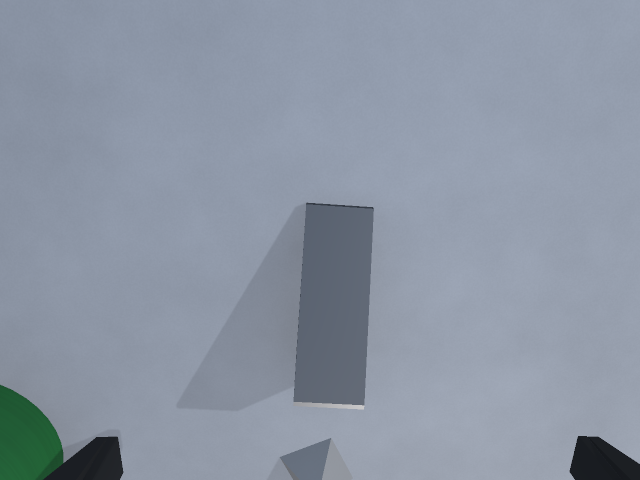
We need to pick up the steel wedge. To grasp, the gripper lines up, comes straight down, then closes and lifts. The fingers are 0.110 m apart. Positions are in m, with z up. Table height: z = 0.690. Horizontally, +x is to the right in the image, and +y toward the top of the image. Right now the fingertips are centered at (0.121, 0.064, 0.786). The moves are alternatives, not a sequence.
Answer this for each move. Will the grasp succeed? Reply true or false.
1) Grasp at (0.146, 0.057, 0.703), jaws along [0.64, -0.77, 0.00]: false
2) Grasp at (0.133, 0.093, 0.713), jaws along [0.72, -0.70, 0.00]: false
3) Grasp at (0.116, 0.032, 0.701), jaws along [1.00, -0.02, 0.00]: true
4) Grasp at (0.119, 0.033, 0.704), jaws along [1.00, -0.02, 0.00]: true
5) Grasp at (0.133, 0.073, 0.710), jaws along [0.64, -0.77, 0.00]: false
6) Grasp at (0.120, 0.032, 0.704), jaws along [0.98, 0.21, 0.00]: true
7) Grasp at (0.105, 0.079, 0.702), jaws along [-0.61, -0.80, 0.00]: false
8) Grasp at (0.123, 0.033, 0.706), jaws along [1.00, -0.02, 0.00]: true
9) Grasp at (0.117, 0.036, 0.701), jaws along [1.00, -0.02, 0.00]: true
